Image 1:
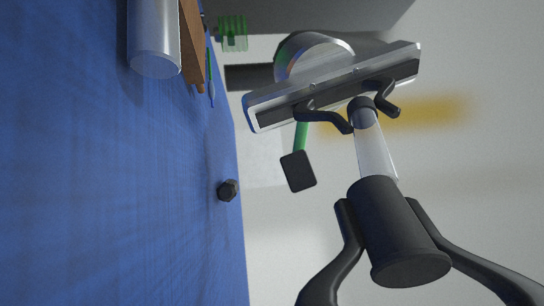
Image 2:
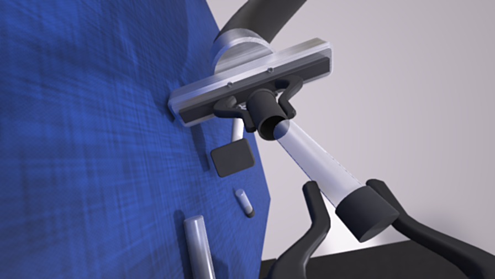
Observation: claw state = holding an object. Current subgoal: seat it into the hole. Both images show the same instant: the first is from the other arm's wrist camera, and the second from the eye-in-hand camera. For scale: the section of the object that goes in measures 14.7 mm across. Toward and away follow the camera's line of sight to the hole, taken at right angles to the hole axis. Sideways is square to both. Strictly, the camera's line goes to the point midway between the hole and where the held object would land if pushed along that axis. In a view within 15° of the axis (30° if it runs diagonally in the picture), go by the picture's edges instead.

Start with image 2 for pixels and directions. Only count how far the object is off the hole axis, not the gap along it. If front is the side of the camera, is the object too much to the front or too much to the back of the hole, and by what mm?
Too much to the back, 2.5 mm.
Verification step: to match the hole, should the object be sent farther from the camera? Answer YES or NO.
NO
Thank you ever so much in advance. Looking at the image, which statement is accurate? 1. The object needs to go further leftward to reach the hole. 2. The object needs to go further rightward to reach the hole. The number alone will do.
1
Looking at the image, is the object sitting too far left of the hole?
No
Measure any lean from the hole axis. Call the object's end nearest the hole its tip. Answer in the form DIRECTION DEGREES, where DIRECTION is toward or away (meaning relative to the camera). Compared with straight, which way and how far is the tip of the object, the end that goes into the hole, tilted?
toward 6
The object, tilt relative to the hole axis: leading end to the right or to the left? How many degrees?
10 deg left
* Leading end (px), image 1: (380, 185)
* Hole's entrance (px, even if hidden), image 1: (370, 191)
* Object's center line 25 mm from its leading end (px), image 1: (370, 148)
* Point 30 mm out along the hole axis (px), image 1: (349, 149)
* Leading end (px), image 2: (283, 129)
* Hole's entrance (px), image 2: (273, 127)
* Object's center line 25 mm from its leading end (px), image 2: (308, 154)
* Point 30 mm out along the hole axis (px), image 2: (291, 161)
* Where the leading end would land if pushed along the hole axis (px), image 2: (281, 126)
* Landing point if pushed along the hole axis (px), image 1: (382, 189)
